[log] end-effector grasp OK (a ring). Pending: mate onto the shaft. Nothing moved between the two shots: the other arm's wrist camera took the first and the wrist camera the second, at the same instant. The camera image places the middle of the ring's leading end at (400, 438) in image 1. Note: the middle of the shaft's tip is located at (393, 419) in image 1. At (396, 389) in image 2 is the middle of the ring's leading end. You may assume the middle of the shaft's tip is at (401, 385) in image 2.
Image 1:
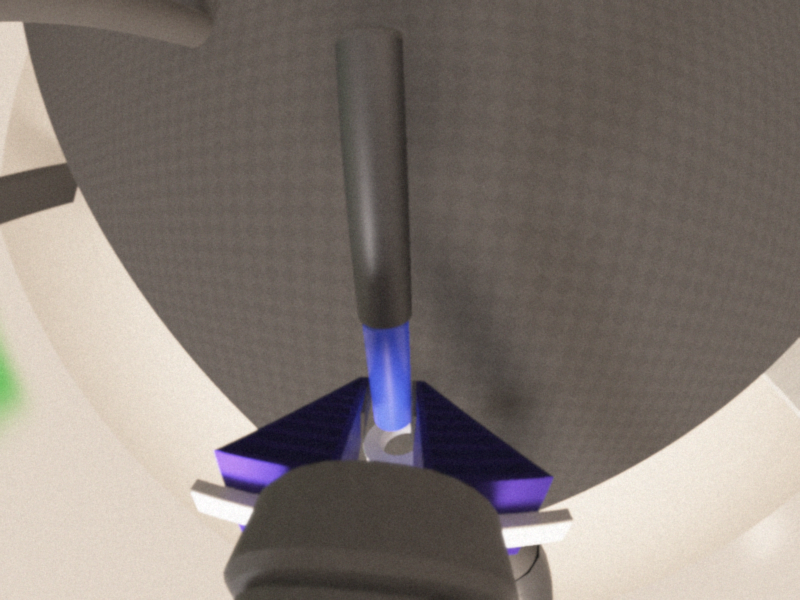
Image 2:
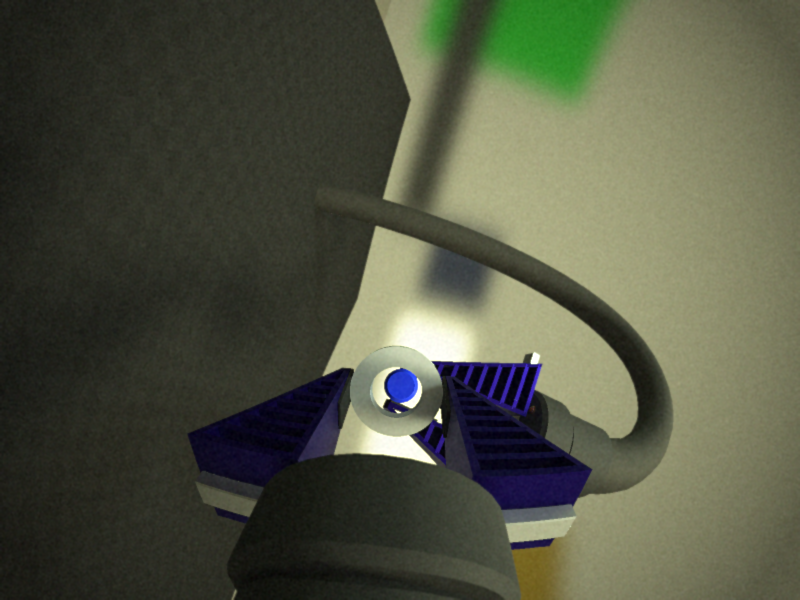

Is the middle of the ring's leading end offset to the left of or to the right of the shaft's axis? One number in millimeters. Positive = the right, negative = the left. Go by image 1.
3
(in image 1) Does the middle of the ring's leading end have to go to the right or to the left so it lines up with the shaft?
left
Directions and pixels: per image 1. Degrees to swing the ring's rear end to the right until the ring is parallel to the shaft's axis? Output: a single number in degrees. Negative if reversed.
-11
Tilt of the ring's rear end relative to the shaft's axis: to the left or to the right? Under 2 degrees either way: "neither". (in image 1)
right
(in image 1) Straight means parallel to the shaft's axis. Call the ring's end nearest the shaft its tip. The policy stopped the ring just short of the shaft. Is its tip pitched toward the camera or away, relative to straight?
Its tip is pitched away from the camera.
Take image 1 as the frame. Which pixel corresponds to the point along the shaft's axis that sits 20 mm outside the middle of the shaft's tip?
(395, 443)
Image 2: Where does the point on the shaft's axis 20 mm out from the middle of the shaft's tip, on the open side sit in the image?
(400, 384)
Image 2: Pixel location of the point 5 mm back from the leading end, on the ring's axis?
(396, 391)
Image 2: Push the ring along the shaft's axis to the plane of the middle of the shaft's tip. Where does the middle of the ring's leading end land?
(397, 390)
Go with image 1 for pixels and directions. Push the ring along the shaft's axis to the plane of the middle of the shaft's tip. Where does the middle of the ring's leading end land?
(399, 418)
